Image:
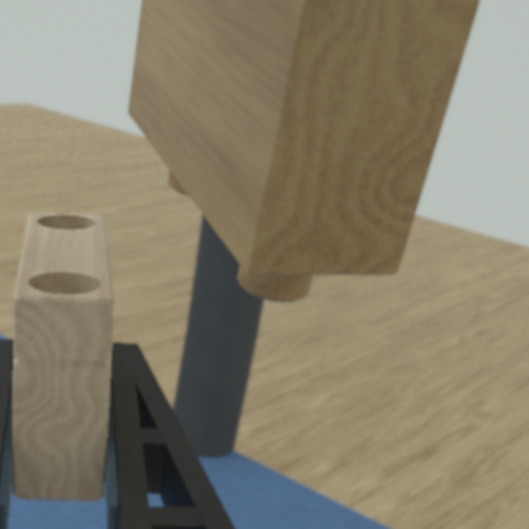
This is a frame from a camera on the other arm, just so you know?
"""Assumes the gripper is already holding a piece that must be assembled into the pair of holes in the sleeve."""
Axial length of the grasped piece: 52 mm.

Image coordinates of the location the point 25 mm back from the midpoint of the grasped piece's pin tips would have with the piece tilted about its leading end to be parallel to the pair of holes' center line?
(250, 38)
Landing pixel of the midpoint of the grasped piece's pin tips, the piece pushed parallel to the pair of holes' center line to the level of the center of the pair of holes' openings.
(227, 268)
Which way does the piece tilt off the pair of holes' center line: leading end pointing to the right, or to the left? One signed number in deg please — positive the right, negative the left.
-4
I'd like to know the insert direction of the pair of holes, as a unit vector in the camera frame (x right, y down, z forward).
[-0.04, 0.92, 0.40]
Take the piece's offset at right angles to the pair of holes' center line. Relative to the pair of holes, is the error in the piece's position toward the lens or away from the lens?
Toward the lens
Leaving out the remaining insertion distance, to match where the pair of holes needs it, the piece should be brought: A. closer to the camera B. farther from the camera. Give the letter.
B
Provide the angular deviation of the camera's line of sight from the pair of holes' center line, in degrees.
74°
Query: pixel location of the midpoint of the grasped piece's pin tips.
(230, 233)
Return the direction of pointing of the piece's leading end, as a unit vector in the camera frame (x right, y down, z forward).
[-0.10, 0.84, 0.53]
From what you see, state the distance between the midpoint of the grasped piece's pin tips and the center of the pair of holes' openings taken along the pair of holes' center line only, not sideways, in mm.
5.0 mm
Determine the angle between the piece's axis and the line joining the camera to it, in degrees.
68°
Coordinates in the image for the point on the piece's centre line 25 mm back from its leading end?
(267, 43)
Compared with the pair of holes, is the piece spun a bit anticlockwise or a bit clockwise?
anticlockwise
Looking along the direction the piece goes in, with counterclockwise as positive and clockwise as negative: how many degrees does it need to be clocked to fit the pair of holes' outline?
-12°
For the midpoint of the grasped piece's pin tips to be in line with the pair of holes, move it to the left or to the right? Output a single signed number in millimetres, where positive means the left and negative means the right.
22.9
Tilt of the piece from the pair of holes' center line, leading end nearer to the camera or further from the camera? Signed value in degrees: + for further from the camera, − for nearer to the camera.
9
